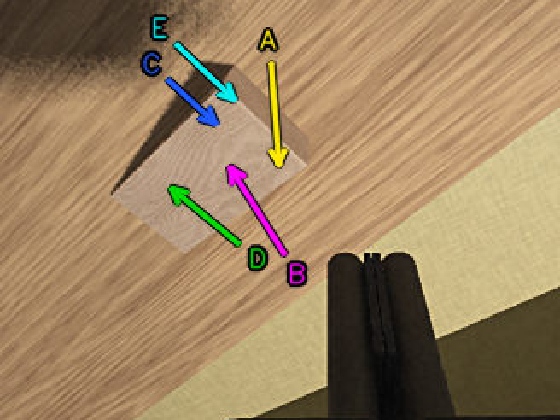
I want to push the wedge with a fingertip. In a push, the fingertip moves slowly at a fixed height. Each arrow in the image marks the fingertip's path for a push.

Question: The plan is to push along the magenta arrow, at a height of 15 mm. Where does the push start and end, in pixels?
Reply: From (284, 253) to (230, 167)

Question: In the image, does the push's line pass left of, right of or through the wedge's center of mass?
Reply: Through it

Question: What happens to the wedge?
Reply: It slides along with almost no turn.
